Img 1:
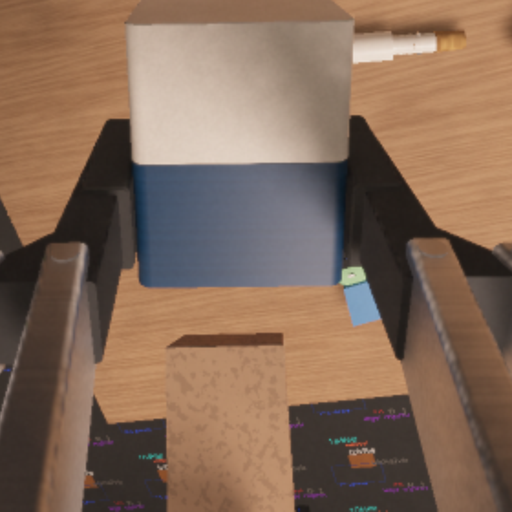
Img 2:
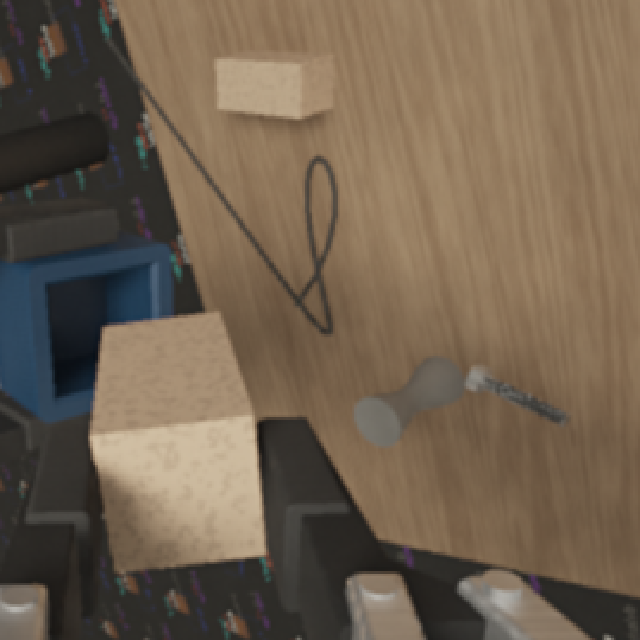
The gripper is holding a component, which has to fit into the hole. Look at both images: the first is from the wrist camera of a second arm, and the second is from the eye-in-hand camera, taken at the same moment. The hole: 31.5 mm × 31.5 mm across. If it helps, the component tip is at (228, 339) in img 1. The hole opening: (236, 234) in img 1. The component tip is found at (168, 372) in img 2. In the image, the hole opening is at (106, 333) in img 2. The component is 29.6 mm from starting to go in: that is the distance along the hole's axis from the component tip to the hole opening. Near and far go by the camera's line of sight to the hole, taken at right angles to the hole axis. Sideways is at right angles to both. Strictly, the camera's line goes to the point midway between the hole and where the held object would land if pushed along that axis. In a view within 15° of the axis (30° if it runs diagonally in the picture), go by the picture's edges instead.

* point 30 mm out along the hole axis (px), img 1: (236, 340)
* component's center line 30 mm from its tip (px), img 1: (234, 472)
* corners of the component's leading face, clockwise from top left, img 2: (103, 326), (219, 311), (230, 417), (120, 431)
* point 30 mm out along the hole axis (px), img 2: (169, 365)
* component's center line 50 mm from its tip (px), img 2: (178, 465)
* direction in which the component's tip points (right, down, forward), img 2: [0.00, -0.38, 0.93]
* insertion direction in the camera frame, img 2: [-0.54, -0.32, 0.78]
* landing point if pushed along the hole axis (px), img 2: (106, 340)
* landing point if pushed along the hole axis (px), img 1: (227, 235)
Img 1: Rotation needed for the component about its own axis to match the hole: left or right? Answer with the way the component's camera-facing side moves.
right
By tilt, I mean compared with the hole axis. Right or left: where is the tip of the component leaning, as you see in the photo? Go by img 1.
left
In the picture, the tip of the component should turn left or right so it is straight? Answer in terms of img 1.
right
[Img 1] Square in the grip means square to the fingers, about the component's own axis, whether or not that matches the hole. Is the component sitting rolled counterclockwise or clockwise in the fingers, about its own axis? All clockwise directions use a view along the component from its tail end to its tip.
counterclockwise
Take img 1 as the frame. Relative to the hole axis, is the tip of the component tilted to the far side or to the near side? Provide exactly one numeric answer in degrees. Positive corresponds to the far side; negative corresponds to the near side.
32.4
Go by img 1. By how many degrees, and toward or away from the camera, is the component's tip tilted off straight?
32.4 degrees, away from the camera.
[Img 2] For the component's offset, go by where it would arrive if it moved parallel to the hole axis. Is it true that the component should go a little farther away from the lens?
No
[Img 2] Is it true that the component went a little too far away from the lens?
Yes
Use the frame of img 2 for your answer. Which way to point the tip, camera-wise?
Toward the camera.
